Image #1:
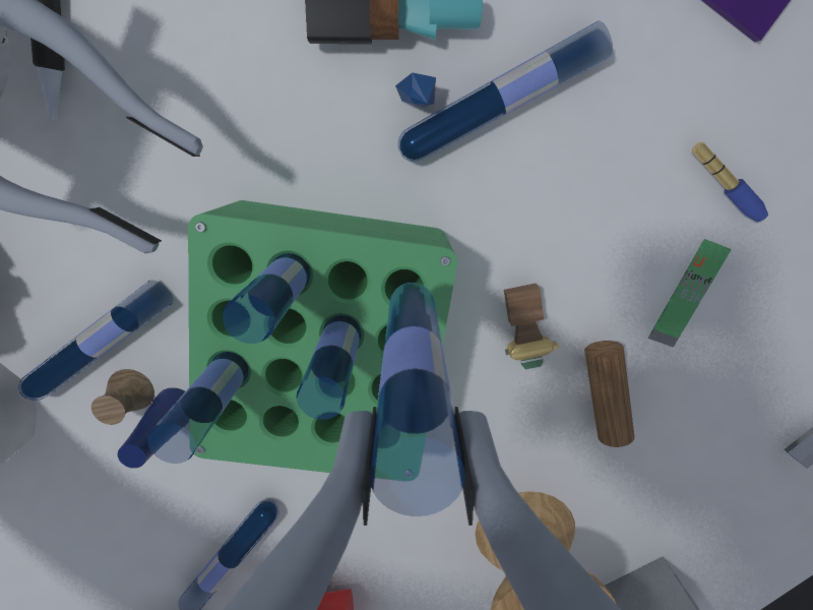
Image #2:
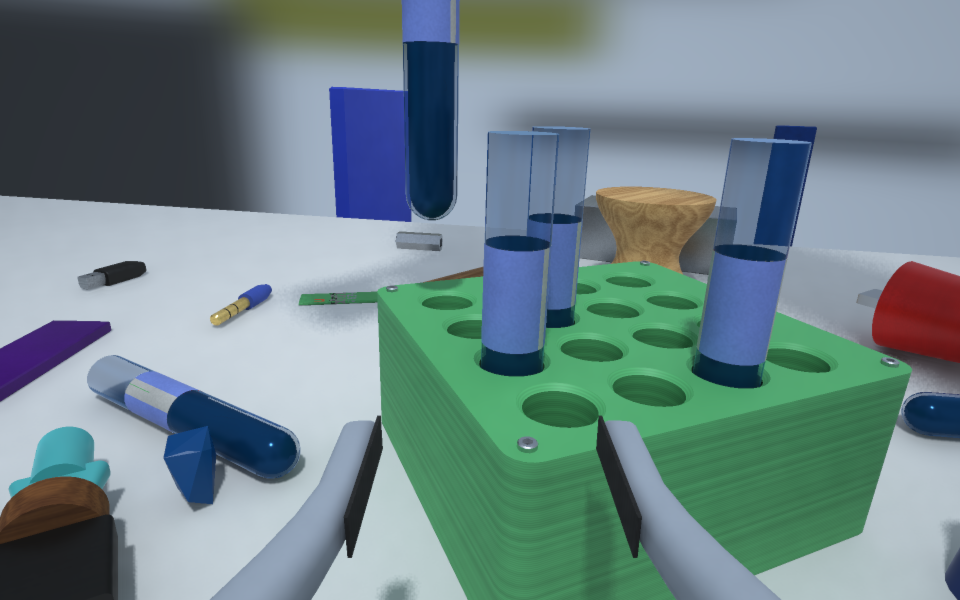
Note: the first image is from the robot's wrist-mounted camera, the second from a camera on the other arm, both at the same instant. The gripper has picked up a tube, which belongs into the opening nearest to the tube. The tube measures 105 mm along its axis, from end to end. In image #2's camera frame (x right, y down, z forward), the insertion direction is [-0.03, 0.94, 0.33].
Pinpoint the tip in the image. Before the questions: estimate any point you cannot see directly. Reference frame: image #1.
[411, 298]

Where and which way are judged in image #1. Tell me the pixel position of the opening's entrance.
[404, 289]

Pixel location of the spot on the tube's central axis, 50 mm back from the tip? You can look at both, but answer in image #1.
[413, 350]

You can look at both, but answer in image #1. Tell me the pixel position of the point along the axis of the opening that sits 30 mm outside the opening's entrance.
[404, 311]

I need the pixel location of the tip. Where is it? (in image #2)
[431, 219]

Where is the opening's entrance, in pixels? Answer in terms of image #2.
[447, 299]

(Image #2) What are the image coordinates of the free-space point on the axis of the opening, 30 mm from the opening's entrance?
[448, 212]

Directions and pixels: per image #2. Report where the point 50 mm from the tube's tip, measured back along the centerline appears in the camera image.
[431, 52]

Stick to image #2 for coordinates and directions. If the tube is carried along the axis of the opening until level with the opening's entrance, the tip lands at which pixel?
[431, 299]

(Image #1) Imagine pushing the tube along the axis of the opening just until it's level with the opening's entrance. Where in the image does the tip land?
[410, 279]

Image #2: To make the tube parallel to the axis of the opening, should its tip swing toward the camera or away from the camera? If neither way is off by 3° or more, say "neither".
neither

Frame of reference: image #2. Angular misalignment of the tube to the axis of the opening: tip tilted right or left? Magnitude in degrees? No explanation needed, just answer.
Right, 0.2°

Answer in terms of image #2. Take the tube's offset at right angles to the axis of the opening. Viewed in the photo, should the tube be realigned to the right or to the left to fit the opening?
Right

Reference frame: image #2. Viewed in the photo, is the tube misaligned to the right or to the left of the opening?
Left

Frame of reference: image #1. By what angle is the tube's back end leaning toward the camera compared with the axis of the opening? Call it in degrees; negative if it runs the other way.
0.4

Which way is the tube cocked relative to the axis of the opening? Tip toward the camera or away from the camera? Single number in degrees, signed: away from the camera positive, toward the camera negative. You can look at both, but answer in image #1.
0.4
